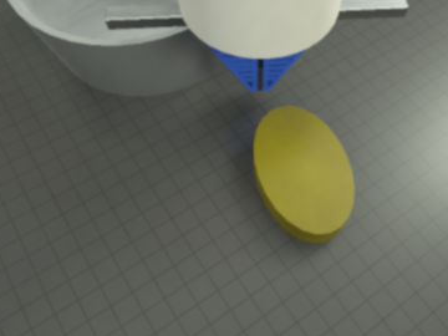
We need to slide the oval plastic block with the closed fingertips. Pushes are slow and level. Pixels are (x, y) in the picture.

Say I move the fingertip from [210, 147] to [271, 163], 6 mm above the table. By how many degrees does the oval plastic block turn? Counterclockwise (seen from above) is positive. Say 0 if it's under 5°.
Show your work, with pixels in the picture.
In the picture, it goes mostly right.
The center of mass is at [301, 171].
The push's line passes through the center of mass.
Pushing right, through the center of mass, slides it with almost no turn.
Answer: 0
